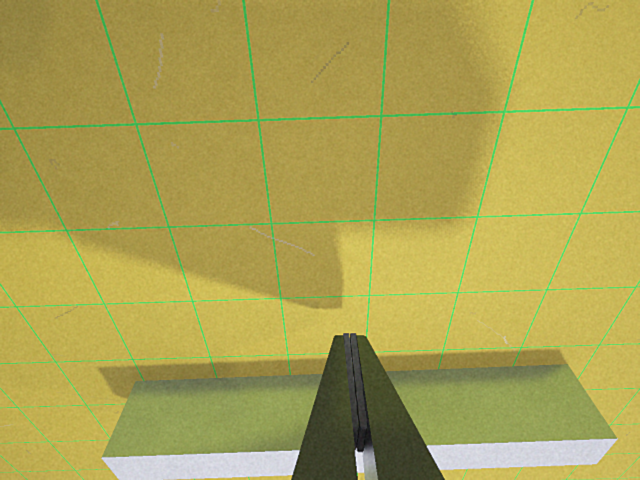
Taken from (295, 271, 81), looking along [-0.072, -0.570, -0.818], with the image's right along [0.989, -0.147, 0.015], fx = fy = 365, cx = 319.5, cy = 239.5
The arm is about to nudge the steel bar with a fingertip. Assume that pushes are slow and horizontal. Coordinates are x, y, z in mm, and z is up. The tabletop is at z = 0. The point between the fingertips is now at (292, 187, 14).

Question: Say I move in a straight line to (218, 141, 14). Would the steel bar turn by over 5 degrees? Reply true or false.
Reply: true
